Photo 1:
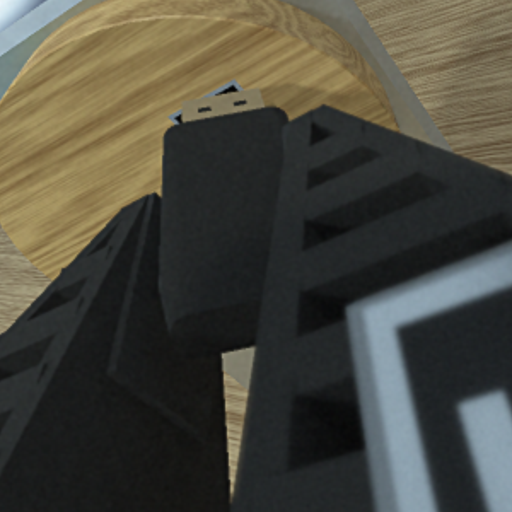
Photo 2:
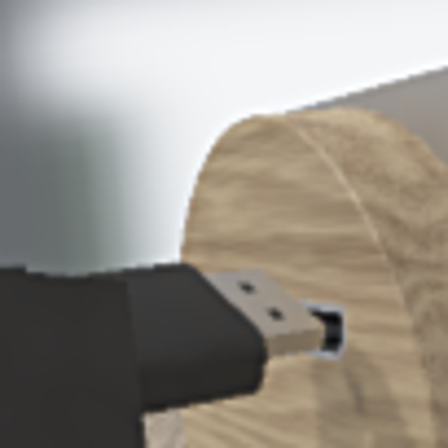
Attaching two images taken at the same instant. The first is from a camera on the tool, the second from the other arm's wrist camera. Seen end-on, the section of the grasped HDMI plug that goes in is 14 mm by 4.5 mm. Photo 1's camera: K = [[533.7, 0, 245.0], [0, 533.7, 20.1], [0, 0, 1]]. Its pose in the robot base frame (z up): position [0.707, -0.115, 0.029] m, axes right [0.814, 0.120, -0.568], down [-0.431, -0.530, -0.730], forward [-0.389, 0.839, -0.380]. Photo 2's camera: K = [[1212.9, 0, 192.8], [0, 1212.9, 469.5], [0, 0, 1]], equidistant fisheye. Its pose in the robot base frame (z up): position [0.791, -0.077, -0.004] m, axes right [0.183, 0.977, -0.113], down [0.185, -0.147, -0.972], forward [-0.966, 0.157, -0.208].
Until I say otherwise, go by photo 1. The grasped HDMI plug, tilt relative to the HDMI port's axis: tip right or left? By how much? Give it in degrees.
Left, 8°
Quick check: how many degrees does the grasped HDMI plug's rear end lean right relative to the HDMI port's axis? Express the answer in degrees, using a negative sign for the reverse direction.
8
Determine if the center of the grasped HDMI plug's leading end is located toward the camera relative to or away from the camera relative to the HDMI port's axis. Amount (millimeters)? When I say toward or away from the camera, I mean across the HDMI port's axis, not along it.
Toward, 5.7 mm
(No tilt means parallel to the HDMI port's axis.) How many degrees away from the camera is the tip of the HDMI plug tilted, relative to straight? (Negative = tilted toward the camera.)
7°
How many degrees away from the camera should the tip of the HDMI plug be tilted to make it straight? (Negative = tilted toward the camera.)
-7°
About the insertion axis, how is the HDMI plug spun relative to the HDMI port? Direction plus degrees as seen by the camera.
CW 27°
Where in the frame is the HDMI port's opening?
(210, 109)
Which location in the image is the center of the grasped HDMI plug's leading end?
(222, 104)
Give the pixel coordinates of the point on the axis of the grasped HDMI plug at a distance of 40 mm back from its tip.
(252, 290)
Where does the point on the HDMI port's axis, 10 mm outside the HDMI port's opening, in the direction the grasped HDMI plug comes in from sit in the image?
(205, 144)
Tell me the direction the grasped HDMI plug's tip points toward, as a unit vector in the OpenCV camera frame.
[-0.13, -0.38, 0.92]
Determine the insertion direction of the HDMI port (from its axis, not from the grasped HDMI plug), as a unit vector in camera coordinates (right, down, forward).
[0.02, -0.48, 0.88]
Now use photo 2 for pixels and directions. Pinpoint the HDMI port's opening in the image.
(318, 330)
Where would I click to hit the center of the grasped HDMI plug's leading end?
(290, 313)
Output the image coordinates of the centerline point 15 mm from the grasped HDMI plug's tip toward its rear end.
(171, 332)
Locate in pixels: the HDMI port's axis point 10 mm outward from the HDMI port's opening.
(239, 341)
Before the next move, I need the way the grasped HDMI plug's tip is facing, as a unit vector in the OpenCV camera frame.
[0.88, -0.19, 0.44]
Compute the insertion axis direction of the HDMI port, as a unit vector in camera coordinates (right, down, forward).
[0.95, -0.17, 0.27]
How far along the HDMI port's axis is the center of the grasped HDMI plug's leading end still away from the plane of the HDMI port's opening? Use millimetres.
5.4 mm
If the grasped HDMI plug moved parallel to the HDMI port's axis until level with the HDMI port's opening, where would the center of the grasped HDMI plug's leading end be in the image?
(334, 307)
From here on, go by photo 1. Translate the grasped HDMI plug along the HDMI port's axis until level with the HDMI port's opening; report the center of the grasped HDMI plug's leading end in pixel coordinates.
(223, 87)
